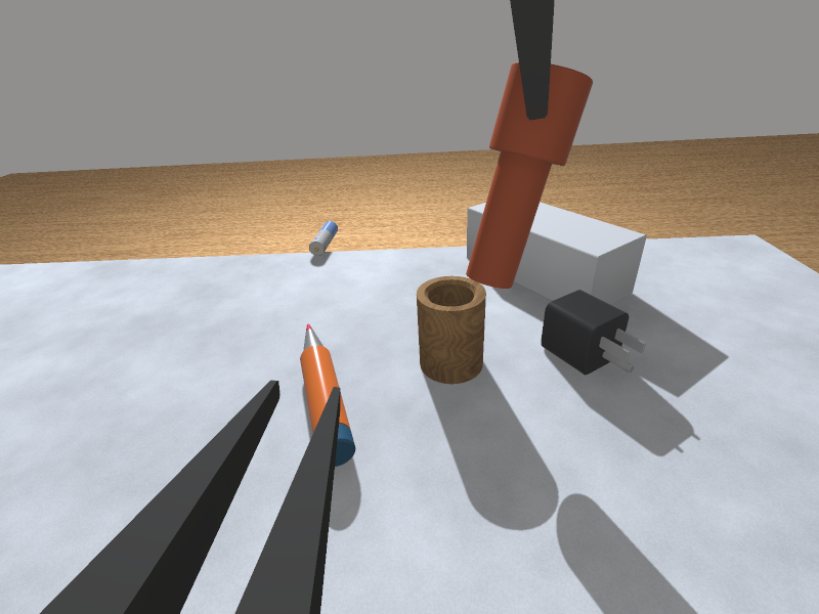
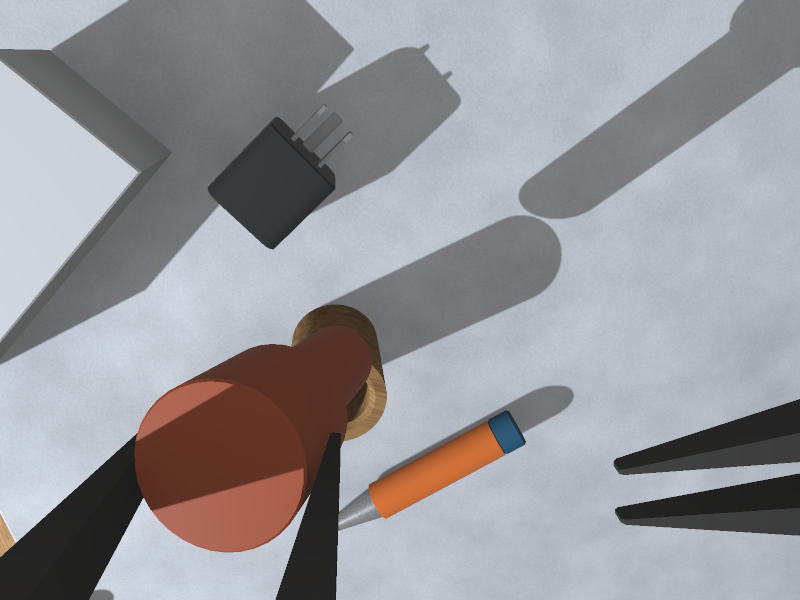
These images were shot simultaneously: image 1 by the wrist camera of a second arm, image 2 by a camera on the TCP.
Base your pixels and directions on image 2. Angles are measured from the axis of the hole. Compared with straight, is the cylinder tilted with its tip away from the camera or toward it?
It's tilted with its tip away from the camera.
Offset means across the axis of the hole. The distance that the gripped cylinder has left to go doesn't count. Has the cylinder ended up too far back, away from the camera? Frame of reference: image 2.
No
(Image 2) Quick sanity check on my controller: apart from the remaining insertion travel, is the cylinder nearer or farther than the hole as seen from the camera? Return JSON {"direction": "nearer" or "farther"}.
{"direction": "nearer"}
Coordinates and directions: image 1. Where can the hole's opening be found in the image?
(450, 292)
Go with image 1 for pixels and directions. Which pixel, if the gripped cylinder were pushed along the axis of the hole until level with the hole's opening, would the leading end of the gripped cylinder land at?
(488, 295)
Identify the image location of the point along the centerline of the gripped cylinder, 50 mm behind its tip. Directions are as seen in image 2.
(291, 401)
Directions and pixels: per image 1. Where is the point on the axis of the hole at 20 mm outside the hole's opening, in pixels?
(450, 258)
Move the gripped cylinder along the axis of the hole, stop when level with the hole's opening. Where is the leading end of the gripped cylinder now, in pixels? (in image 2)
(336, 349)
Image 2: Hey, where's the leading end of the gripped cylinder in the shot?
(336, 360)
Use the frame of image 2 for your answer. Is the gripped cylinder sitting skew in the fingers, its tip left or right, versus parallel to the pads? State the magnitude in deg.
Right, 4°
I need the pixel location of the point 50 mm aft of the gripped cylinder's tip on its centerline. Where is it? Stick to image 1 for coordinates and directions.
(519, 181)
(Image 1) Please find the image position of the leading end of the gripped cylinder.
(488, 279)
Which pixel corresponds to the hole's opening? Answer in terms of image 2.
(336, 398)
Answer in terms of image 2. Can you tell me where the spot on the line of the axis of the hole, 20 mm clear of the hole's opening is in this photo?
(337, 427)
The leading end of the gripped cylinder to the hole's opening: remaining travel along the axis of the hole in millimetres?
9.2 mm
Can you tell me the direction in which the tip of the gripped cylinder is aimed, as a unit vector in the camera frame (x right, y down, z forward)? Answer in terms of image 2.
[0.14, -0.14, 0.98]
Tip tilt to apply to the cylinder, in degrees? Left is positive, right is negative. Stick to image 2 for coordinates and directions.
+14°
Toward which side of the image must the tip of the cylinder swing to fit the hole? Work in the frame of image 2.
Left
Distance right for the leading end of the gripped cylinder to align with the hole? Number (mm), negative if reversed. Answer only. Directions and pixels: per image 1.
-19.5
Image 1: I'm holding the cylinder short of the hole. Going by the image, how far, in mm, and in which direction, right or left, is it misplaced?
19.5 mm, right
